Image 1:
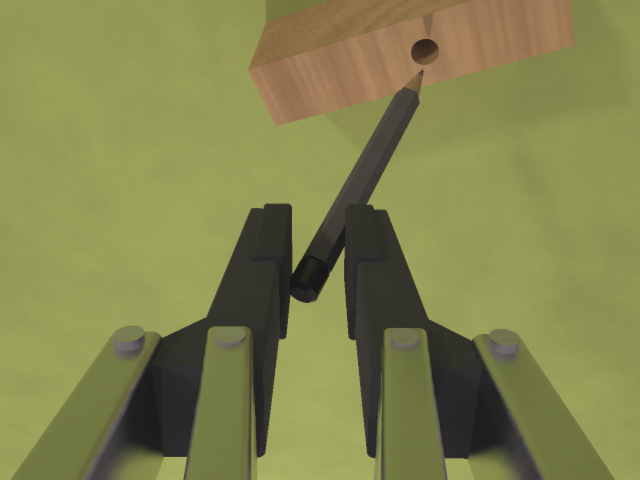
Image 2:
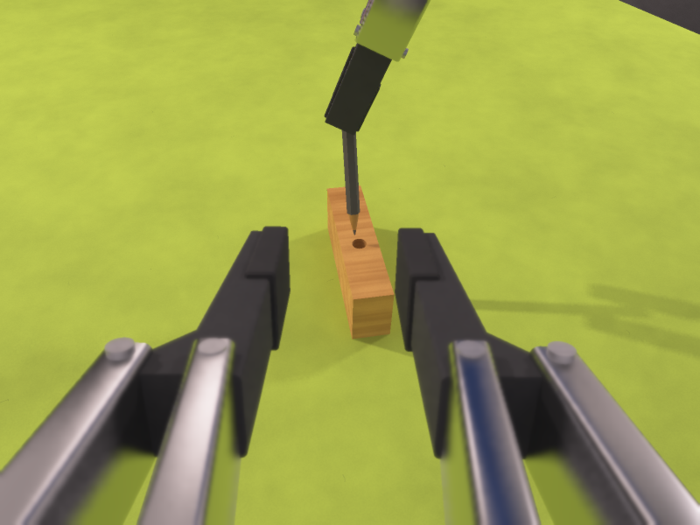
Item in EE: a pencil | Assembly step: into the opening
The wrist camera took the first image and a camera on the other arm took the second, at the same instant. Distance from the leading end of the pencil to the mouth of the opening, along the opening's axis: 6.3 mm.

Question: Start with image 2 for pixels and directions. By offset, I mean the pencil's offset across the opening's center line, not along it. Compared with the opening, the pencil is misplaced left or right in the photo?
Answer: Left

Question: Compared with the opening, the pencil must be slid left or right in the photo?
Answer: Right

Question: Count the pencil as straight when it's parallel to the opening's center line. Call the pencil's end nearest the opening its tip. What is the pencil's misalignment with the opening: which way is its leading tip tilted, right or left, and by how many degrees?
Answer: Right, 5 degrees

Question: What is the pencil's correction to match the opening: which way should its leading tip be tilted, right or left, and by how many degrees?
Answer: Left, 5 degrees

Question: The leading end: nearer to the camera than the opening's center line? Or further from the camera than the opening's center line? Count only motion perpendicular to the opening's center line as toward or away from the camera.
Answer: Further

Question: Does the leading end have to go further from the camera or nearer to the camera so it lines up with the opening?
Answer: Nearer

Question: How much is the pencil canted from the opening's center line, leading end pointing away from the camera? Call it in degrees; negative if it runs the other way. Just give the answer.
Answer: -19

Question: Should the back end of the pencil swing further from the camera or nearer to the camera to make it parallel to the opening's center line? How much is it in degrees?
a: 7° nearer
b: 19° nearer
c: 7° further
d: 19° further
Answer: b
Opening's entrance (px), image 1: (424, 52)
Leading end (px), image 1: (422, 70)
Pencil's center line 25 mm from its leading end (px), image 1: (395, 119)
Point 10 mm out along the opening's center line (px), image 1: (425, 67)
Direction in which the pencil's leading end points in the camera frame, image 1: [0.40, -0.73, 0.55]
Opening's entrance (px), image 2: (359, 243)
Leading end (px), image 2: (354, 234)
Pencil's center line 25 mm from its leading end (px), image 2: (352, 195)
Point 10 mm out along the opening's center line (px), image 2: (359, 231)
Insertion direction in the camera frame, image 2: [-0.01, 0.71, 0.71]
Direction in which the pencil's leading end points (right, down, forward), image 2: [0.06, 0.90, 0.44]
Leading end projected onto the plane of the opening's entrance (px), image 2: (354, 242)
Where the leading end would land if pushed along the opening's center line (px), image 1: (422, 60)

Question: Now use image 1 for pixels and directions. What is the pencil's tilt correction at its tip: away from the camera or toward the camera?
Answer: The tip needs 5° away from the camera.
